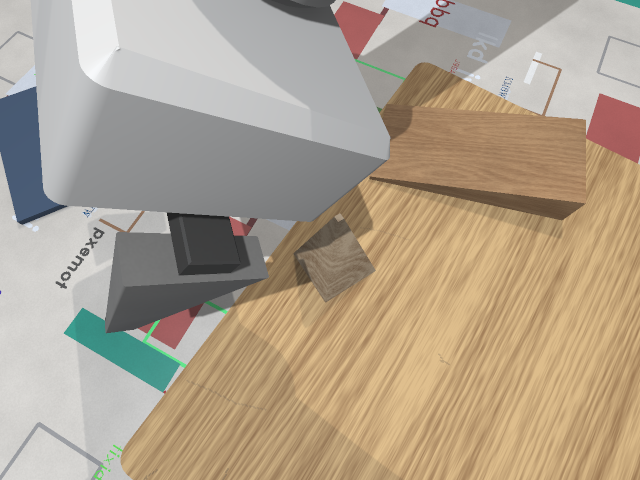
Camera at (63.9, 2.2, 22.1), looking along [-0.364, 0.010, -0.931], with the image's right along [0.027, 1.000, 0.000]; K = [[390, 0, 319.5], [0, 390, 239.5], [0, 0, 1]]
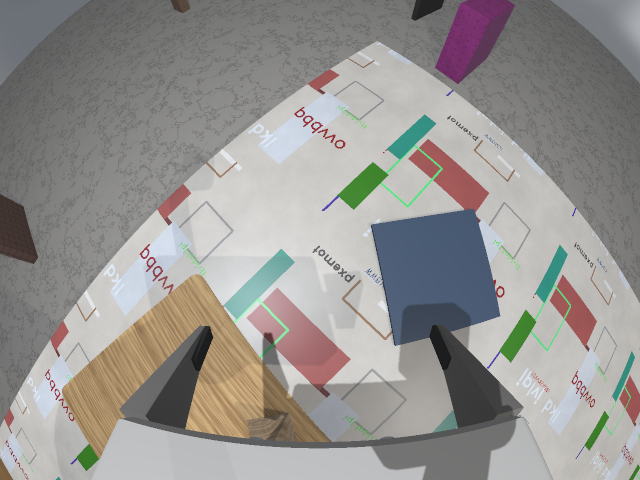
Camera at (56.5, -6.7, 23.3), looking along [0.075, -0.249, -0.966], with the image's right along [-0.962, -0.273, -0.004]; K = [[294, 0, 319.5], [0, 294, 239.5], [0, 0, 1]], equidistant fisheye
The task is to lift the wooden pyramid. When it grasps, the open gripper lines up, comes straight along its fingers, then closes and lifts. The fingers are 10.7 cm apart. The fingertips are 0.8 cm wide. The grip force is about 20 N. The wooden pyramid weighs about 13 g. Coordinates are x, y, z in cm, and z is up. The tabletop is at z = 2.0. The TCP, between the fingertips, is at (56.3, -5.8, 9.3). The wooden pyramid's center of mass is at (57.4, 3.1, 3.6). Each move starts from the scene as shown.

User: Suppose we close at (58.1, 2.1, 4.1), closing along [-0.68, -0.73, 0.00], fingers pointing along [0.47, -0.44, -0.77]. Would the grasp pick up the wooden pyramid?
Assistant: Yes.

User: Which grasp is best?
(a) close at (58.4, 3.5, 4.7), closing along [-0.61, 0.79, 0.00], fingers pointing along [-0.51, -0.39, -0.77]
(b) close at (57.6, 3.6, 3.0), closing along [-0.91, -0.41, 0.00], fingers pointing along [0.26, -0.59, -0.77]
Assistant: (b)

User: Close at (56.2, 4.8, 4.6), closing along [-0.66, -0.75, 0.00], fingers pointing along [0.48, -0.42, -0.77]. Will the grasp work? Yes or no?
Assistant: No

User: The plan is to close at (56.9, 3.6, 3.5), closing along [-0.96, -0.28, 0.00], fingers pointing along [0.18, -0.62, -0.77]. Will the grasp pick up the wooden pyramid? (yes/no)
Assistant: yes

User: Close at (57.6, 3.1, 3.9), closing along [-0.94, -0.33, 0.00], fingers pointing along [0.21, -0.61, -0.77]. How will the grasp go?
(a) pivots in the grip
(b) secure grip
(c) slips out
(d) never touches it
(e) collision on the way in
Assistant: b

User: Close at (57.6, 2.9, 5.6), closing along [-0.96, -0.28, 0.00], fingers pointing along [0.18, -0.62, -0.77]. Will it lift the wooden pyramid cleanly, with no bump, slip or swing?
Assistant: Yes

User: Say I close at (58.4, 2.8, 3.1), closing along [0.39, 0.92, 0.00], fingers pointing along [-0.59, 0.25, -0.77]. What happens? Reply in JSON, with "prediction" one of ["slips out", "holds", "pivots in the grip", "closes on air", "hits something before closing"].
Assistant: {"prediction": "slips out"}

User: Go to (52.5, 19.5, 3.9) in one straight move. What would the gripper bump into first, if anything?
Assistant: Nothing

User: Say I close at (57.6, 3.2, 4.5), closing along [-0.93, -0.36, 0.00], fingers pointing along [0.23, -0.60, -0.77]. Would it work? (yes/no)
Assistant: yes
